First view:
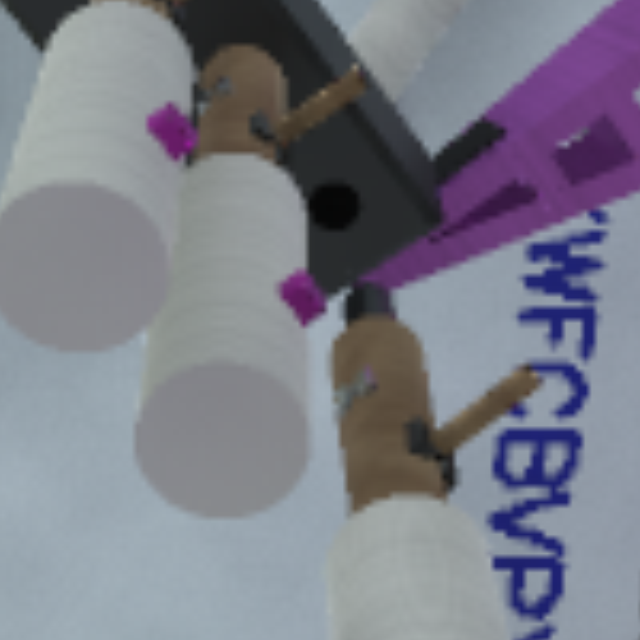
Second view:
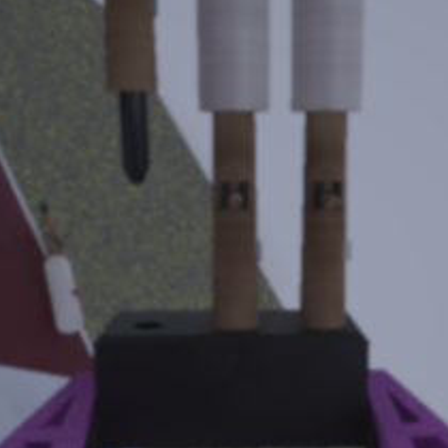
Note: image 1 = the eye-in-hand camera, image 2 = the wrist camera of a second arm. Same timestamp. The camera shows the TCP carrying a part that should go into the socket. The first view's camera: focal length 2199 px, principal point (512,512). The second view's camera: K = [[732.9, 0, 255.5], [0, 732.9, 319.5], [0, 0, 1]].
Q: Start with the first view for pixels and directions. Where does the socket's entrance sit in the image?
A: (334,206)

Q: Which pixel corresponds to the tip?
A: (366,294)

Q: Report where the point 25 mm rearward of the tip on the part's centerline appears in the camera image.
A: (385,420)

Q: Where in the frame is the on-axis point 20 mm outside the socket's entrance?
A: (338,288)

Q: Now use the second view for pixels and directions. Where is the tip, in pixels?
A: (137,183)

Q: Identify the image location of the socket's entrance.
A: (148,325)

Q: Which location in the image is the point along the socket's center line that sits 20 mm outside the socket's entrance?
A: (144,204)

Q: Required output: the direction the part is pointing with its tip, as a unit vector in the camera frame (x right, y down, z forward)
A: [0.01, 0.97, 0.25]

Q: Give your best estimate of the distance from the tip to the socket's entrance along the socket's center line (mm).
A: 23.3

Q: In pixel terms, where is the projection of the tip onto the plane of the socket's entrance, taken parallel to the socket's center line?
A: (142,329)

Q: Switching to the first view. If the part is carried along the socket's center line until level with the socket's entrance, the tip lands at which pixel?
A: (358,199)

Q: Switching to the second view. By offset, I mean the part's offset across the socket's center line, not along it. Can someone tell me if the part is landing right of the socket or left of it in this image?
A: It's landing left of it.

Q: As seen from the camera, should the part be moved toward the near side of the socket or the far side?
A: far

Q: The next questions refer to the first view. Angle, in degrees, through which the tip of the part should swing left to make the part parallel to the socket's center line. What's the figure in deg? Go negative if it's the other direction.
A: -1

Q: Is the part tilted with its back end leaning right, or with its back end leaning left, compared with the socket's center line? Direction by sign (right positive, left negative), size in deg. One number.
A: 1
